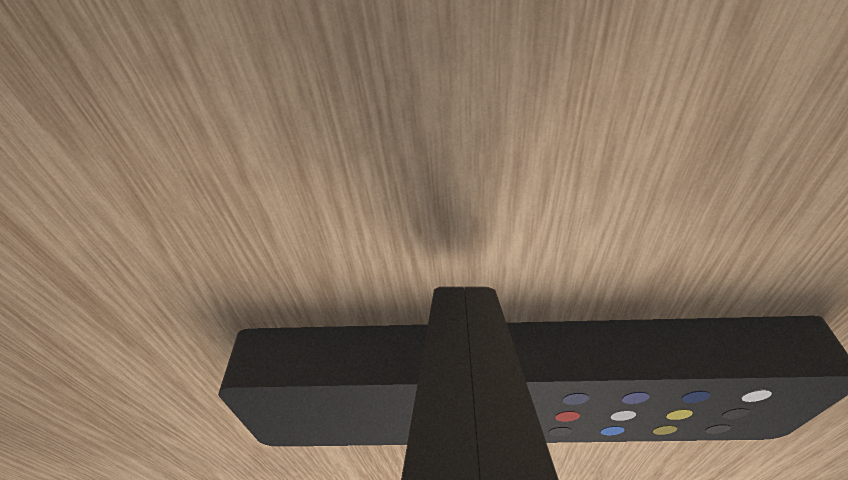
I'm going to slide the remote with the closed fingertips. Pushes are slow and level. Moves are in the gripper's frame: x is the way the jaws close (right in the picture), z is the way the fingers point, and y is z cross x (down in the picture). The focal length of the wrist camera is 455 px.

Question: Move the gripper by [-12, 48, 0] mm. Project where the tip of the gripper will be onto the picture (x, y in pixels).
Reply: [410, 387]

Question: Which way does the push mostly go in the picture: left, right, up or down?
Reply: down

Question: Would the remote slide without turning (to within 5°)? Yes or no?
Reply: No

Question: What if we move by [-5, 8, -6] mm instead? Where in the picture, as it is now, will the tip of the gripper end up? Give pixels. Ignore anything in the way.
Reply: [440, 335]

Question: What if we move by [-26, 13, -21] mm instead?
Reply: [345, 409]

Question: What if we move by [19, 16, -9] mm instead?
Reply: [538, 364]

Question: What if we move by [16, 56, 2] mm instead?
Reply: [497, 394]
